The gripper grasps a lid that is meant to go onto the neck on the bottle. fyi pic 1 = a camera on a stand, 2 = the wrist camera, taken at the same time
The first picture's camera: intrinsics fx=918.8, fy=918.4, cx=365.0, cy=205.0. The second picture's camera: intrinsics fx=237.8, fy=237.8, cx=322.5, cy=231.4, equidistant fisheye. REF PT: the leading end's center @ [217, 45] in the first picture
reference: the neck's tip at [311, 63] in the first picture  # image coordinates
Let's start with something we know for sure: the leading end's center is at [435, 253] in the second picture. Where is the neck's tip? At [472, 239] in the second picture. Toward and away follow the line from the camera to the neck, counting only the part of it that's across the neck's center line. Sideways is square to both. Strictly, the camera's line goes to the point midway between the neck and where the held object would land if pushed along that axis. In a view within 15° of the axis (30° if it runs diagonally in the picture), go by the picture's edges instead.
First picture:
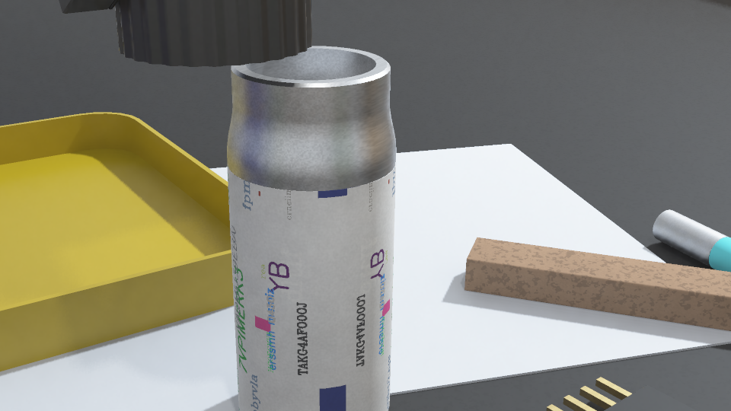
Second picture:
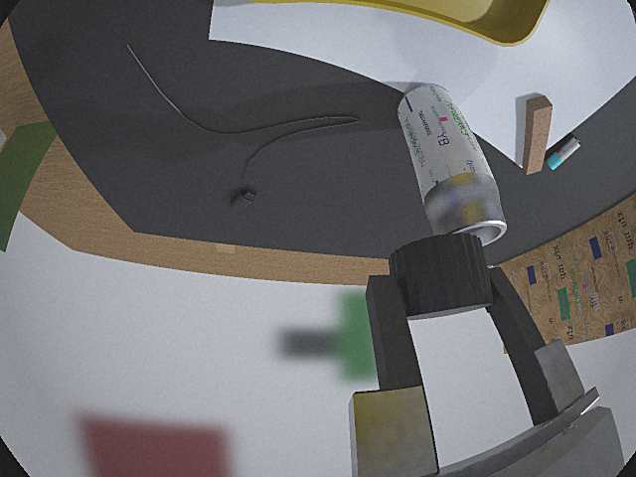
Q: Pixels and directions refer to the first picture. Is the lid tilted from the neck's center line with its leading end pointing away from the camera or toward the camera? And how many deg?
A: 1.3° toward

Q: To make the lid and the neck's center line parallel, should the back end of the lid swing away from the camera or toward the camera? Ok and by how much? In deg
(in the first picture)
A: 1.3° toward

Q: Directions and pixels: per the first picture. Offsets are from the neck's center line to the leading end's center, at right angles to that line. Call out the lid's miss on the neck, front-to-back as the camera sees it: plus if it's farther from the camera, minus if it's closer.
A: -11.3 mm

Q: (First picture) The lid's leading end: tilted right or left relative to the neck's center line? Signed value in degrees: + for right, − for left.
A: 0.8
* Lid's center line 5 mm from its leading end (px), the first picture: [215, 25]
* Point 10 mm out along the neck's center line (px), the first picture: [310, 25]
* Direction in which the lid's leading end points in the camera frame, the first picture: [0.00, 0.93, 0.37]
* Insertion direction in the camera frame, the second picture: [-0.01, -0.91, 0.40]
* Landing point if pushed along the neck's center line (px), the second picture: [432, 238]
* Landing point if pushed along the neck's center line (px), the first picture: [218, 75]
